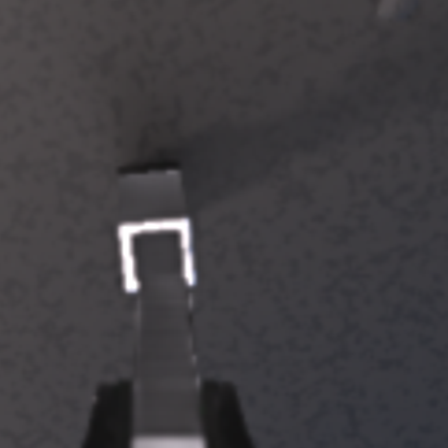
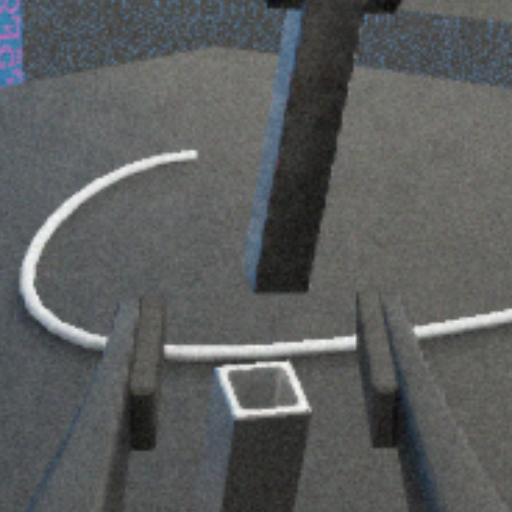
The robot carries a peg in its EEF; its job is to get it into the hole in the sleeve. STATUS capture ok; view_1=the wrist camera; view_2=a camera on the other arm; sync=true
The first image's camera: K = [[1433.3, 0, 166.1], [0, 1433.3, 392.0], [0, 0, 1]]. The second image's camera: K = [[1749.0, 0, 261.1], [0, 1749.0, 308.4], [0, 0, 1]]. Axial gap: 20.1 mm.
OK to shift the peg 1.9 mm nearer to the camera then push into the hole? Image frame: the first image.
No. Twist the peg 5° anticlockwise, as seen from its back end. Then make that move, and push it straight in.
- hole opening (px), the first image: [157, 255]
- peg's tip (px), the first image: [162, 299]
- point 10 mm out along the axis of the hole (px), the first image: [159, 271]
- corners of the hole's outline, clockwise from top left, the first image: [127, 231], [182, 226], [186, 278], [133, 283]
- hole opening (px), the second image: [262, 388]
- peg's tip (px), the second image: [275, 275]
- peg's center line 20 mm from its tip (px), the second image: [297, 161]
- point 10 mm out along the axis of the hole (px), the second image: [271, 337]
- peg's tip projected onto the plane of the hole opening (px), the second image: [259, 379]
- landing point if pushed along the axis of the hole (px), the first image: [158, 265]
